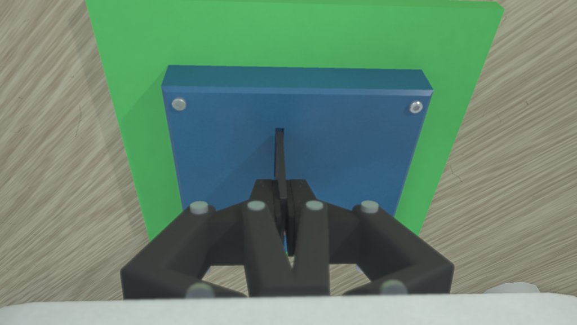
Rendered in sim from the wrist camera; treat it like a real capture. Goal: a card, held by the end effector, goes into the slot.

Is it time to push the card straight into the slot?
Yes. It's lined up and straight, so guide it straight in.
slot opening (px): (278,155)
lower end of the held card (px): (278,158)
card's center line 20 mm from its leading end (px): (280,197)
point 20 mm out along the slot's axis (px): (280,193)
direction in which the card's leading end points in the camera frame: [-0.05, -0.65, 0.76]
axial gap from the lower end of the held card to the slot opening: 1.7 mm
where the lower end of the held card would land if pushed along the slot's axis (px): (278,155)
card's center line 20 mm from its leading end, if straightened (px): (280,197)
